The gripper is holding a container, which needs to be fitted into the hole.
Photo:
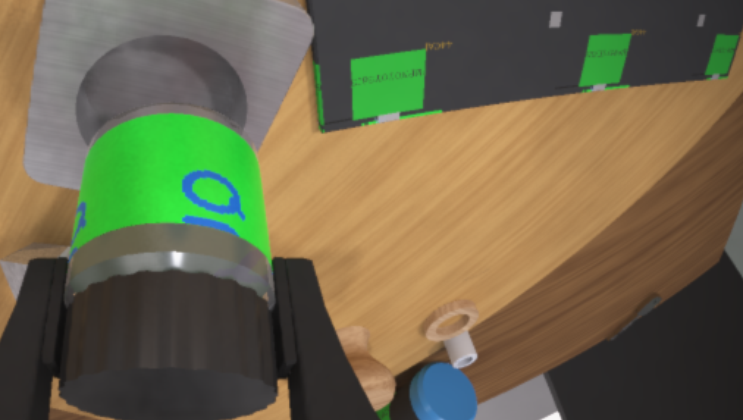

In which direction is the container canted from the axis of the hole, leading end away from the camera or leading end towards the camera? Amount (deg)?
9° towards
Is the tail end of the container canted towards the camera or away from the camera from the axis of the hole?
Away
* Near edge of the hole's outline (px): (159, 35)
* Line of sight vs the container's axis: 46°
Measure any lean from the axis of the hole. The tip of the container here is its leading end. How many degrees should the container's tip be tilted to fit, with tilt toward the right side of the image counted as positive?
-2°
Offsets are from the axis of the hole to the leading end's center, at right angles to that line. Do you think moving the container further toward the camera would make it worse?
No
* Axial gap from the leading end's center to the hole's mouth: 12.5 mm
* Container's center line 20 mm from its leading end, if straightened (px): (175, 242)
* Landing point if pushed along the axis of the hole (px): (170, 123)
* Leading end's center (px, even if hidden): (172, 161)
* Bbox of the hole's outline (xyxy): [75, 36, 247, 180]
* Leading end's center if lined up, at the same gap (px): (162, 151)
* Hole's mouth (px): (161, 114)
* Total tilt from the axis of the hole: 9°
